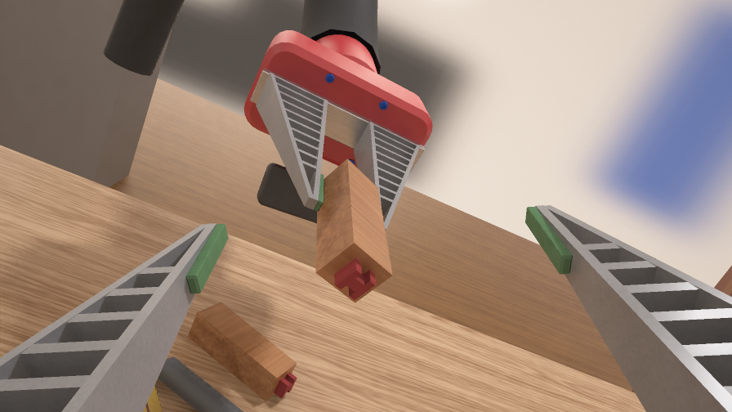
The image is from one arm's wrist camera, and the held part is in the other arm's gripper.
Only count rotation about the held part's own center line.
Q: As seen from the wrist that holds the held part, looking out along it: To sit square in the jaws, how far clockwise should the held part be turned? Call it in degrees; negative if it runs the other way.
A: +20

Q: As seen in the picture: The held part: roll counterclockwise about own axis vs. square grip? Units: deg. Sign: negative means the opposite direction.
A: -20

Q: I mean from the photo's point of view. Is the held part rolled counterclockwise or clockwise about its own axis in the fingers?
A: Clockwise
